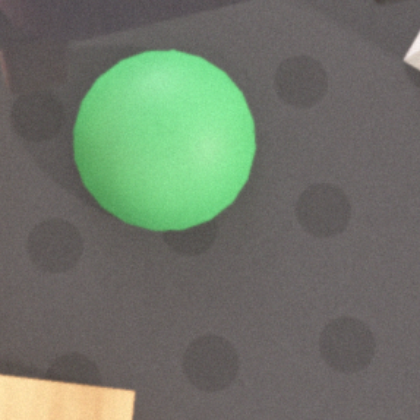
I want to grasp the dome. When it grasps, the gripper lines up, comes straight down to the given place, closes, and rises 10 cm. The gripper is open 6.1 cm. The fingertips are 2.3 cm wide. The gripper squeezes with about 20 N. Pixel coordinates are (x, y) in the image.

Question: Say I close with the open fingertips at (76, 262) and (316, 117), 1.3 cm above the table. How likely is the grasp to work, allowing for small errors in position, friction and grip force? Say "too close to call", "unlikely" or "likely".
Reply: unlikely
